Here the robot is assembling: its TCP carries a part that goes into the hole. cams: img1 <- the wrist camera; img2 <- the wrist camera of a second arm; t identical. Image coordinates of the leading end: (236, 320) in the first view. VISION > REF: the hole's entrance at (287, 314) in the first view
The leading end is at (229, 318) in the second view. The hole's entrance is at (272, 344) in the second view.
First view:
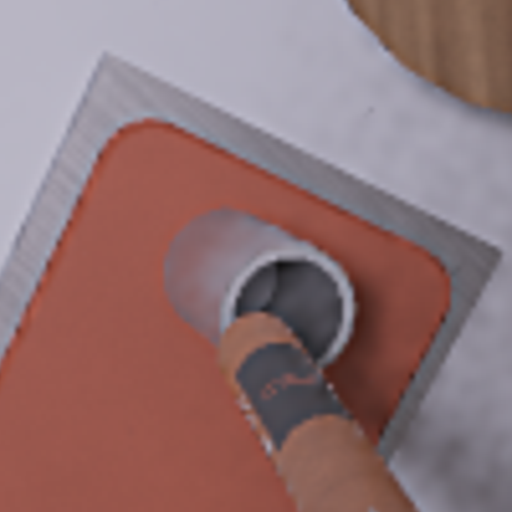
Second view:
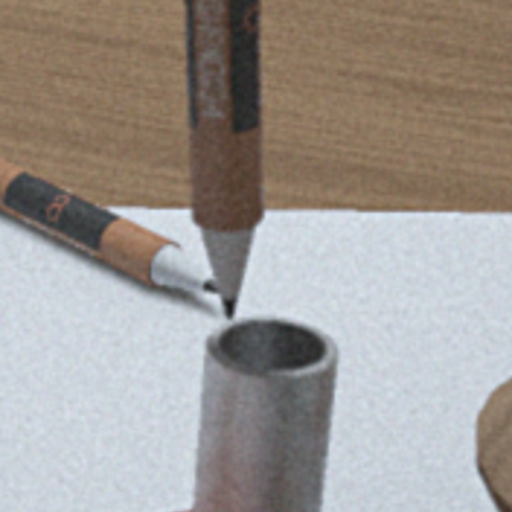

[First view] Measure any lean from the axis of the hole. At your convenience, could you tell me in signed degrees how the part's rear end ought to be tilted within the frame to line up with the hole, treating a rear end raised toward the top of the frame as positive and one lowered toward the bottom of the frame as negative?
+5°

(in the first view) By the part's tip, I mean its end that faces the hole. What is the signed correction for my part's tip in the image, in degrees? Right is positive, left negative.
-3°

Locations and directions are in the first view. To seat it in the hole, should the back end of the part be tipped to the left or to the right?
right

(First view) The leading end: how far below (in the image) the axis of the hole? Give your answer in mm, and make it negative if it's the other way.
0.4

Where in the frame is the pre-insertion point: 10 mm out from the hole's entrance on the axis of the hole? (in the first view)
(308, 328)

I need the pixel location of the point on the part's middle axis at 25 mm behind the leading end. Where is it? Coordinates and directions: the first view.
(271, 376)

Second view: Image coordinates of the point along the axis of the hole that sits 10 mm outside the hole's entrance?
(279, 273)

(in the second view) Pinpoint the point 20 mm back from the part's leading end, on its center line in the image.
(226, 176)

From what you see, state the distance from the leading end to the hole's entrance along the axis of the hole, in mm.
1.3 mm

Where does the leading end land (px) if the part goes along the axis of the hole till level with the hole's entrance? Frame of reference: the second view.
(229, 327)

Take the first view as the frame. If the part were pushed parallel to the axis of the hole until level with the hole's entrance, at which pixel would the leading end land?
(233, 319)
